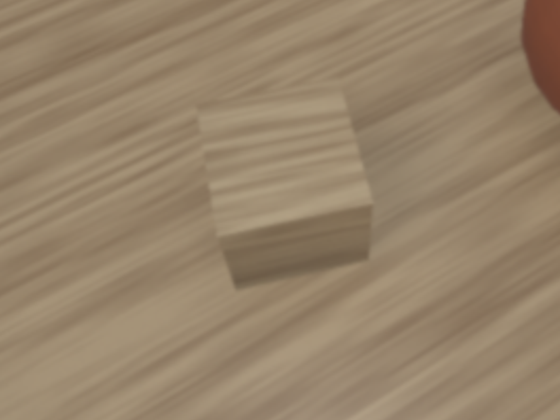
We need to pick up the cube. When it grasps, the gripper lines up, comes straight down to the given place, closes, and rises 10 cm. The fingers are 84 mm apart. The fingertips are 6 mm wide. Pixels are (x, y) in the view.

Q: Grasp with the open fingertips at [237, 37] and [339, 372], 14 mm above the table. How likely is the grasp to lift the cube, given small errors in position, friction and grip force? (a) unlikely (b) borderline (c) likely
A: c
